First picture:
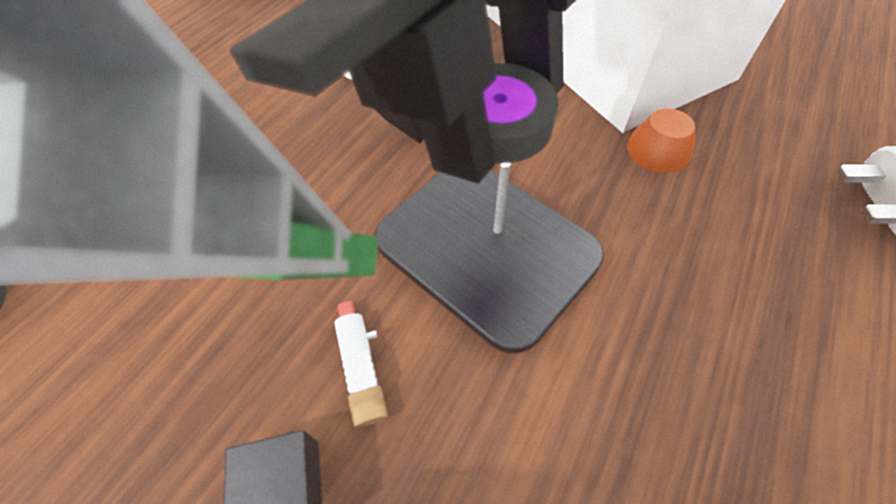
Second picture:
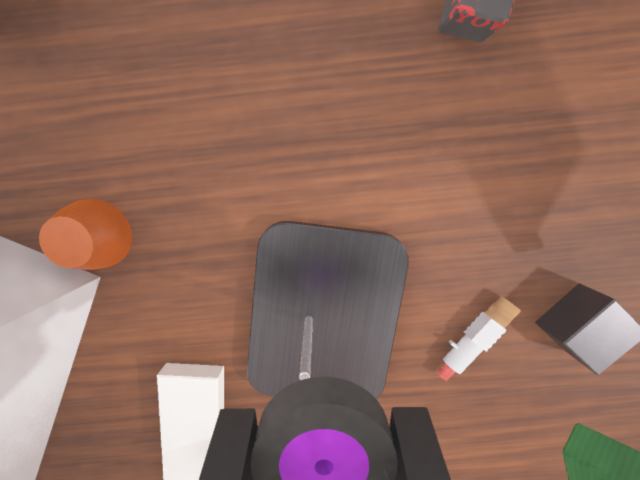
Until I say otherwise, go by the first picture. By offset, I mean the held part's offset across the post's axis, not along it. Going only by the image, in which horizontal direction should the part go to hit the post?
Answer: Rightward
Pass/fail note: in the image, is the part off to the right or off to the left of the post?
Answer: Off to the left
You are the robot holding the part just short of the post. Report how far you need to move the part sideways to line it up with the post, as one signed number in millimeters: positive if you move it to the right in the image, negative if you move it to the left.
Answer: +3.8 mm
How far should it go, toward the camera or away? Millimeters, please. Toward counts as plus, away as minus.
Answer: -4.4 mm
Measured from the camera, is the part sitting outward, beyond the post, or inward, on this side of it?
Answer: Inward
